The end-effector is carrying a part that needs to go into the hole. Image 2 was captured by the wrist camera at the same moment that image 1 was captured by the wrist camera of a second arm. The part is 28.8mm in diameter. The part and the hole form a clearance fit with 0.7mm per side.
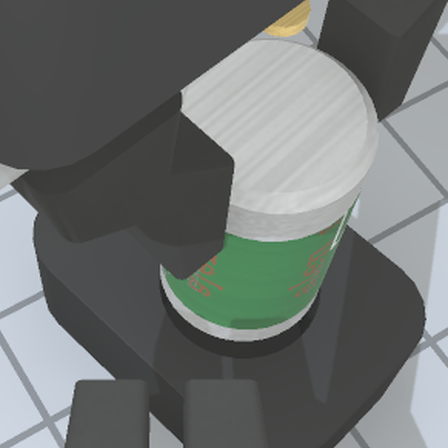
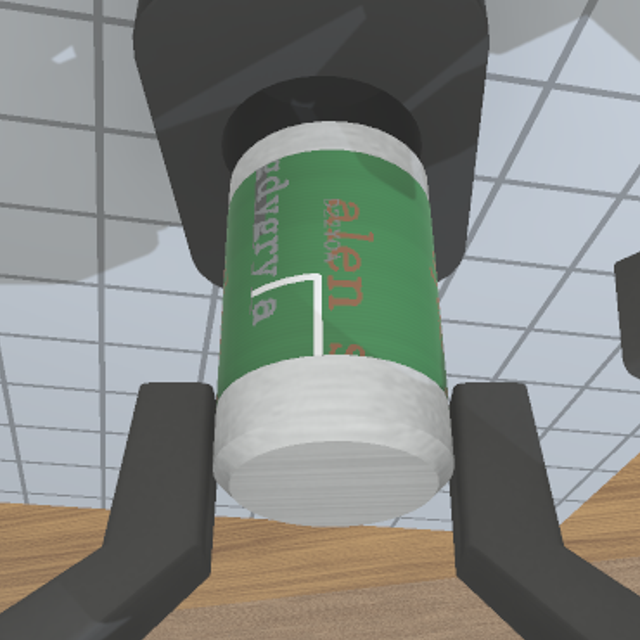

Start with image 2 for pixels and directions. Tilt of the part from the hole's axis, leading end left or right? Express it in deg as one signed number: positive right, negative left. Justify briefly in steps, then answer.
Leading end at (328, 182)
30 mm back along its center line: (331, 356)
If it were straight, that would be at (329, 358)
The difference has a component of 1.8 px right
At about 7.73 px/mm, that's 1.8 / 7.73 = 0.2 mm
Its back end leans asin(0.2 / 30) = 0° that way
=> 0

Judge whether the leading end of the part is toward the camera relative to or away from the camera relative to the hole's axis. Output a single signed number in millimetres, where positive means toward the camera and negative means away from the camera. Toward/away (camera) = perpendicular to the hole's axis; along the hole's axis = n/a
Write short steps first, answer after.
Image 2: leading end at (328, 182), hole at (321, 150)
Image 1: leading end at (238, 271), hole at (240, 283)
Let g be the gap along the axis, d the offset away from image 2's camera, and s the offset to the right in image 2
s ≈ 1.0 mm
In image 2 it looks 4.6 mm out along the axis: 0.73 g + 0.68 d = 4.6
In image 1 it looks -0.7 mm across the axis (right is positive): -0.82 d - 0.57 s = -0.7
Solving: g = 6.2 mm, d = 0.2 mm
=> -0.2

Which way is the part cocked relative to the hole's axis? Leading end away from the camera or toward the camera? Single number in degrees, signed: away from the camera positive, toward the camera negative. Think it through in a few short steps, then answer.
If it were straight, the part would be seen about 49° from end-on
It's seen about 48° from end-on
Its back end leans 49 - 48 = 1° toward the camera, so its leading end points away from the camera
=> 1
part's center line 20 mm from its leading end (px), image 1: (251, 216)
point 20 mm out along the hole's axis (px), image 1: (251, 230)
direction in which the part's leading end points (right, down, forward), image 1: [-0.03, 0.42, 0.91]
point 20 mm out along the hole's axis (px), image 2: (321, 257)
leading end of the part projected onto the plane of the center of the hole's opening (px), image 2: (328, 151)
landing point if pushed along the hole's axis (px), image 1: (235, 286)

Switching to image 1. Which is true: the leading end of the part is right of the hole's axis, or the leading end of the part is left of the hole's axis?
left
